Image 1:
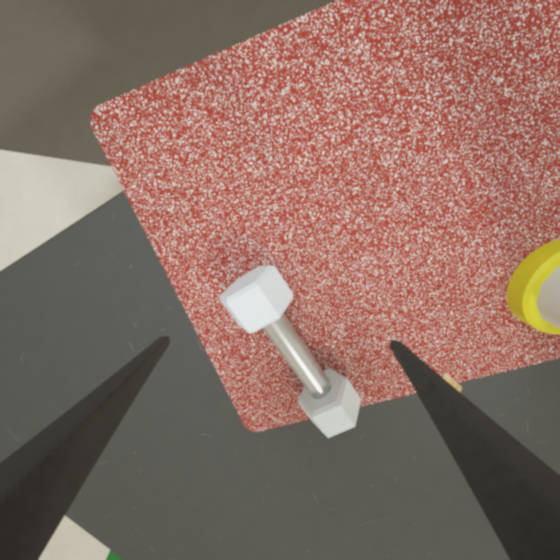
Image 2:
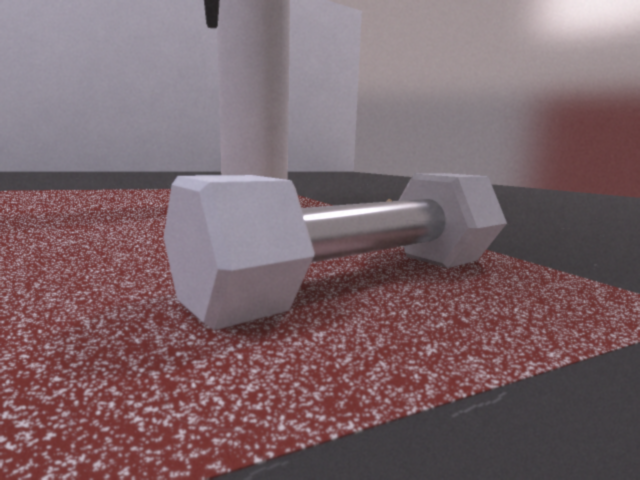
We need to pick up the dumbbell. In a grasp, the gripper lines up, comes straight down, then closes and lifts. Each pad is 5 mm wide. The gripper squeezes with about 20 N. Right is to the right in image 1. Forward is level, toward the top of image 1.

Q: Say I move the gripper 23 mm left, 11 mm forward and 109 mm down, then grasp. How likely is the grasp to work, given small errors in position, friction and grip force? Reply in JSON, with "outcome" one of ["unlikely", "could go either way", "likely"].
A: {"outcome": "unlikely"}

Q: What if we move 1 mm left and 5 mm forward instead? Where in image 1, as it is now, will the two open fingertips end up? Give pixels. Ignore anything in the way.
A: [166, 331] and [389, 335]

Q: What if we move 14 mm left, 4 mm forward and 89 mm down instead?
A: [198, 274] and [329, 276]

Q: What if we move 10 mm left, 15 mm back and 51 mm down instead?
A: [189, 317] and [342, 320]

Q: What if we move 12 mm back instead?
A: [173, 359] and [386, 363]

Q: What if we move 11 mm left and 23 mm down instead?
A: [168, 317] and [354, 320]

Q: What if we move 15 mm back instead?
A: [174, 364] and [385, 368]

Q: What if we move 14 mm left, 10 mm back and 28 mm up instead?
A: [107, 400] and [378, 404]

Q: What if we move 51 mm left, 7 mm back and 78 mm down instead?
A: [149, 292] and [284, 294]
